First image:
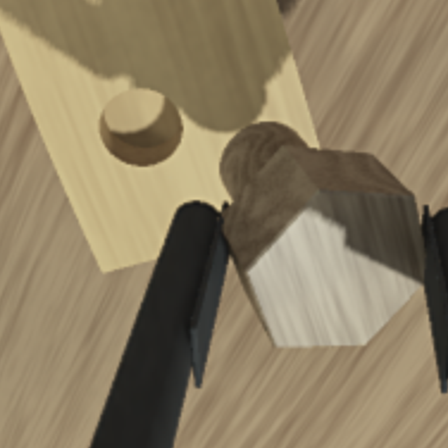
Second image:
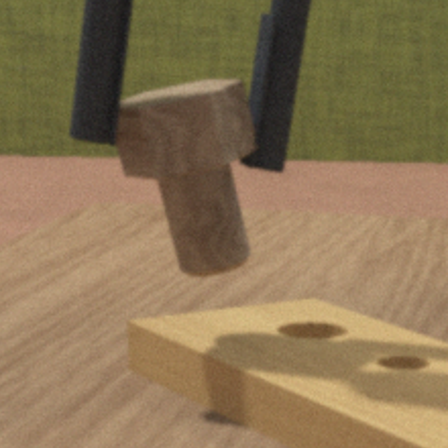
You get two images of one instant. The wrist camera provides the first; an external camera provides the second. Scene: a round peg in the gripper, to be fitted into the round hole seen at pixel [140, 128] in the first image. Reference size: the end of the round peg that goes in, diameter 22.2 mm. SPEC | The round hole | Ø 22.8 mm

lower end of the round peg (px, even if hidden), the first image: [261, 160]
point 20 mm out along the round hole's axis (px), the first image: [136, 160]
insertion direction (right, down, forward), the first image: [-0.13, -0.29, 0.95]
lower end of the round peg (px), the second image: [216, 267]
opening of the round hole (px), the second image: [312, 330]
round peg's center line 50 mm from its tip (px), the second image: [176, 102]
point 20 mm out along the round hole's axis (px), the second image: [313, 267]
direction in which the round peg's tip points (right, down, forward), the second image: [0.18, 0.90, 0.40]
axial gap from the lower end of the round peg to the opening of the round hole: 21.0 mm
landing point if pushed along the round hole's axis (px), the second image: [217, 335]
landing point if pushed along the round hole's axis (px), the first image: [254, 126]
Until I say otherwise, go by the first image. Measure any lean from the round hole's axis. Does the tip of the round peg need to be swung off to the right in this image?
Yes.
